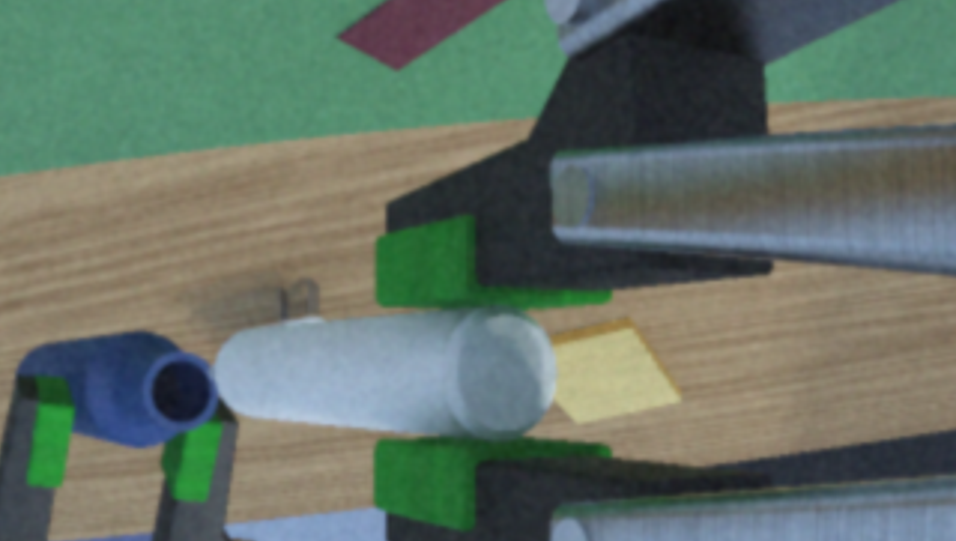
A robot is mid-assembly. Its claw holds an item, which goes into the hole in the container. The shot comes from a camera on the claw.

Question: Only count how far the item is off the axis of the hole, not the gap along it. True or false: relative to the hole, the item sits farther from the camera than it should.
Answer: True
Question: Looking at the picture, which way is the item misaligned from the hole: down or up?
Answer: Up
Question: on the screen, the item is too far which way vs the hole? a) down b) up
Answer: b
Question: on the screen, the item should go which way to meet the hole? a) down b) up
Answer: a
